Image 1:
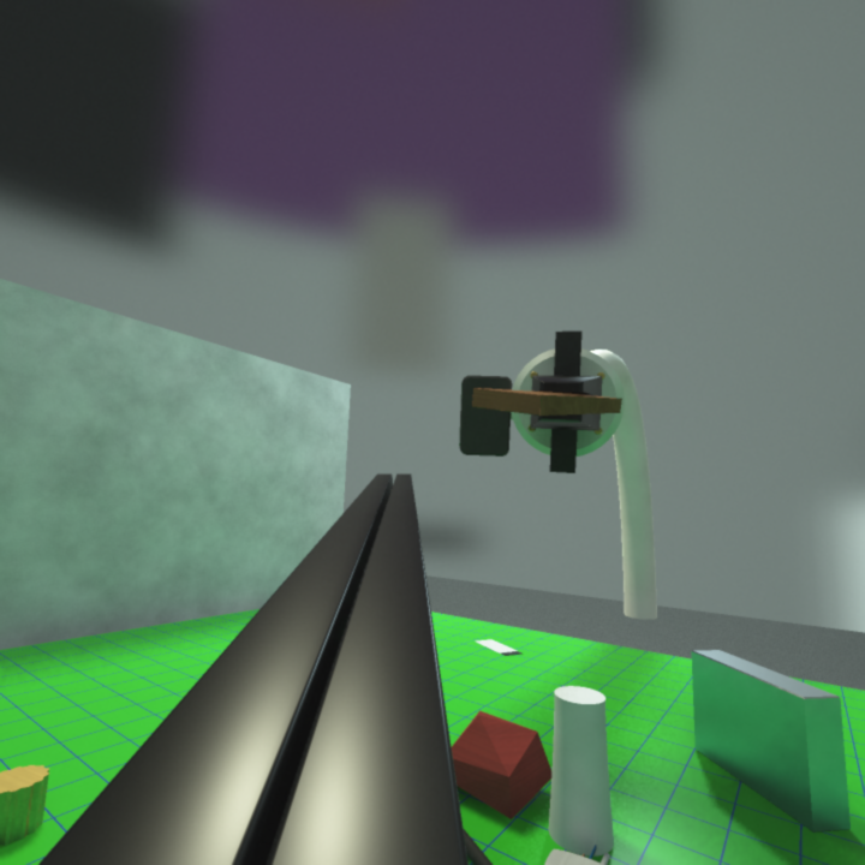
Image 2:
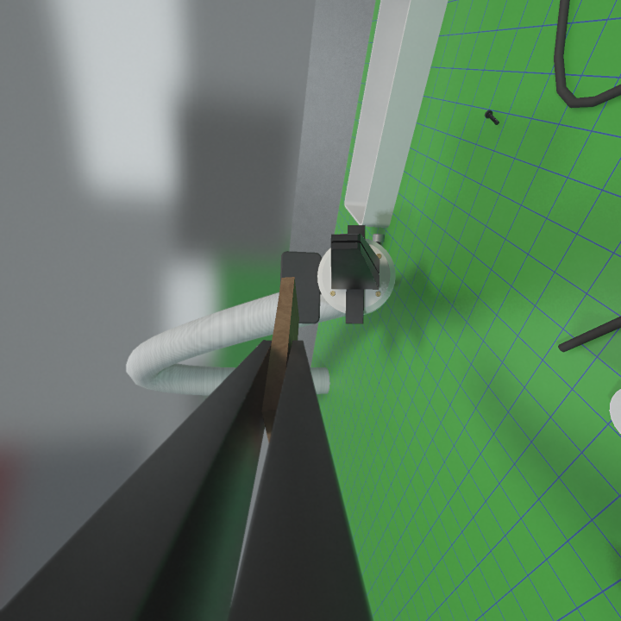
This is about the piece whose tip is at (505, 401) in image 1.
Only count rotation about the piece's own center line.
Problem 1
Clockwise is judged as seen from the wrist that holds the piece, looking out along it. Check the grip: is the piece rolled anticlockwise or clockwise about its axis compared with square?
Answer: Anticlockwise

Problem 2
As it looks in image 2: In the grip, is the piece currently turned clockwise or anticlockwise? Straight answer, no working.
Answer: Anticlockwise

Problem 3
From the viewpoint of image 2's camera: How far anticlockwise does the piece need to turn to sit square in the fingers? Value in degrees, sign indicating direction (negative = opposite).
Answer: -5

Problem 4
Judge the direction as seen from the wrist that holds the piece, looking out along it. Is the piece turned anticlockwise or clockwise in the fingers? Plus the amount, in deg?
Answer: Anticlockwise, 5 degrees
